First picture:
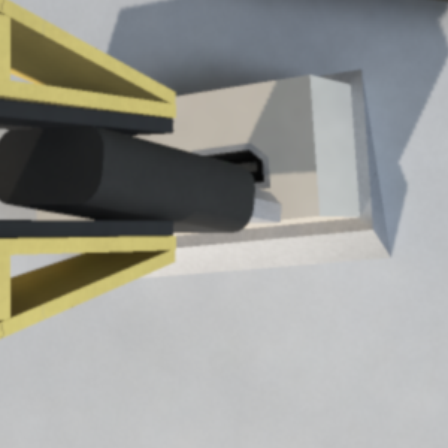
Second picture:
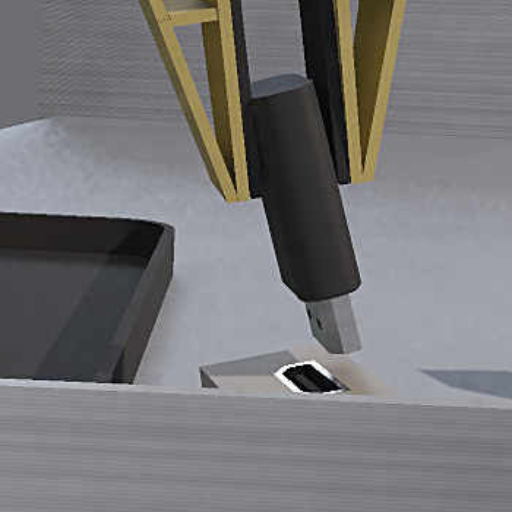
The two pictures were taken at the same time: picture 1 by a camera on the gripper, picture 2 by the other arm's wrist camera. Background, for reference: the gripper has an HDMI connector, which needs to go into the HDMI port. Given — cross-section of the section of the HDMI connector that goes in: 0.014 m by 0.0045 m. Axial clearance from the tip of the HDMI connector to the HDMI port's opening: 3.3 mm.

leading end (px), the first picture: [242, 207]
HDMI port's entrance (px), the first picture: [222, 170]
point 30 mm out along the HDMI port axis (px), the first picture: [87, 158]
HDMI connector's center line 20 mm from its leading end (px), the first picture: [155, 189]
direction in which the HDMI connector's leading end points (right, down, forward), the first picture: [0.44, 0.11, 0.89]
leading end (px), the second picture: [335, 341]
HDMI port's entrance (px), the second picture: [308, 379]
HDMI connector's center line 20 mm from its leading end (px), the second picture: [304, 214]
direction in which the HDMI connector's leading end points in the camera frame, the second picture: [0.26, 0.95, 0.15]
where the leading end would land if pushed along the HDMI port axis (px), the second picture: [338, 362]
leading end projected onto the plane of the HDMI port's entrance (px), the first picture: [254, 208]
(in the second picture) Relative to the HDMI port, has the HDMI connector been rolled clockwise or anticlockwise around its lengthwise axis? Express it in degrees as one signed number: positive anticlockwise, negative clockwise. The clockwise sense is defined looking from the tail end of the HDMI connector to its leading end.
-5
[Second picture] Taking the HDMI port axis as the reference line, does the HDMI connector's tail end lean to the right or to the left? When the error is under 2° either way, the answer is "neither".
left
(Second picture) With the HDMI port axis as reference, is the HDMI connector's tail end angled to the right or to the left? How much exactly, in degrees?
6° left
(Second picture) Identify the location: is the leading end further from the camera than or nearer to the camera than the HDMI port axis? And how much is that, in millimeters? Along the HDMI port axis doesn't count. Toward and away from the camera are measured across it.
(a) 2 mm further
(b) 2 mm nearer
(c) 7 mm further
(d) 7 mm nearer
c
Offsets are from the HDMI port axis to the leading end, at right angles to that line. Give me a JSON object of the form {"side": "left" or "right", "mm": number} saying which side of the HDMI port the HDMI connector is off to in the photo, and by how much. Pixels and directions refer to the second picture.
{"side": "right", "mm": 5}
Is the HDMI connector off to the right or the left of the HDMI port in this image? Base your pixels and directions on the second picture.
The right
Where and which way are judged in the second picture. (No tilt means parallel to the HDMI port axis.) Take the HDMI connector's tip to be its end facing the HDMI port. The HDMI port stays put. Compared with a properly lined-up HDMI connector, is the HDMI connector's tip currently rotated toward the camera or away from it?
The tip is rotated 2° away from the camera.
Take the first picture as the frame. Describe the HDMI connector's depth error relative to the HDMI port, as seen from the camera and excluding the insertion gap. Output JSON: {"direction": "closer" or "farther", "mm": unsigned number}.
{"direction": "closer", "mm": 6}
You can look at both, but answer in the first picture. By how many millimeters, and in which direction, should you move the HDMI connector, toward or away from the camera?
6 mm away from the camera
